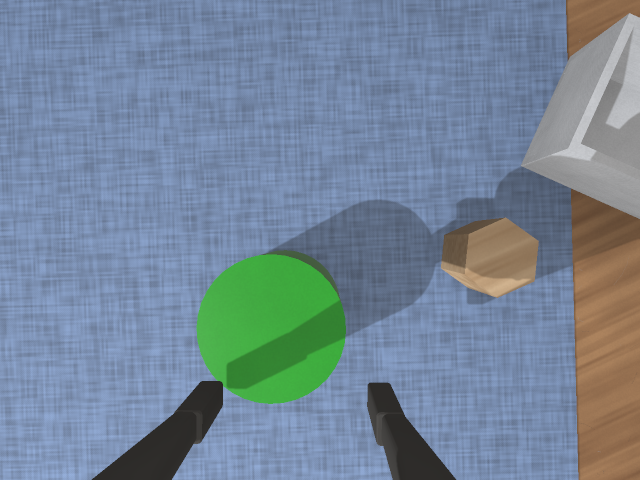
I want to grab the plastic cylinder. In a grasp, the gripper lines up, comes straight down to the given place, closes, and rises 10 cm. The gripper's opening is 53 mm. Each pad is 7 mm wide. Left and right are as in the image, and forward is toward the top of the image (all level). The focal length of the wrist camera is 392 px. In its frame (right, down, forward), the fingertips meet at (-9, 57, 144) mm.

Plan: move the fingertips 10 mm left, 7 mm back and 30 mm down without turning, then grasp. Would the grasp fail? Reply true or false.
true

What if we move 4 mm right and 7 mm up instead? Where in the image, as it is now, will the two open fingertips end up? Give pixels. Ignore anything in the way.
(228, 402) and (379, 404)

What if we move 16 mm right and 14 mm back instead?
(266, 433) and (411, 434)
